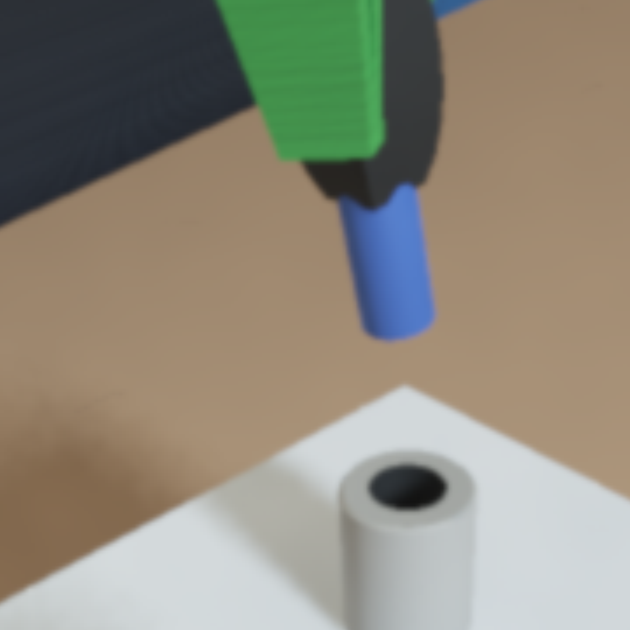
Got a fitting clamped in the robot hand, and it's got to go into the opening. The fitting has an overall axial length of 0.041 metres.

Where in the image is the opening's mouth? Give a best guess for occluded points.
x=407, y=487

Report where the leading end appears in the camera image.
x=398, y=322

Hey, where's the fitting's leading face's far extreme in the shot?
x=398, y=305

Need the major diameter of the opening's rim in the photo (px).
80 px

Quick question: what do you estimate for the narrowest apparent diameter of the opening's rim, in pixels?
47 px

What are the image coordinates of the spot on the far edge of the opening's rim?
x=407, y=464

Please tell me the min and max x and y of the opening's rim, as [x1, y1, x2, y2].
[368, 464, 447, 511]

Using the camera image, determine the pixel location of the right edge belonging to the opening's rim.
x=447, y=486

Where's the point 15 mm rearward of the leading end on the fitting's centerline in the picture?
x=376, y=192

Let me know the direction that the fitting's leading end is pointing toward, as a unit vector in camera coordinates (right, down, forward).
[0.18, 0.79, 0.59]

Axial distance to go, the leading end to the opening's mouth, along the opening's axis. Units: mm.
11.5 mm

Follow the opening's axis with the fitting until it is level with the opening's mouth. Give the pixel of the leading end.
x=399, y=411

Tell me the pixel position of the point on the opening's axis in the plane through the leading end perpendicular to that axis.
x=407, y=393

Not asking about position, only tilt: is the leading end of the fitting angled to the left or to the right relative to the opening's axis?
Right

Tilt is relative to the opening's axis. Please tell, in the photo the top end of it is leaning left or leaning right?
left

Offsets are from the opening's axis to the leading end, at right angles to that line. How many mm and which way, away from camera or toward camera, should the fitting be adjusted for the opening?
14.4 mm toward the camera.
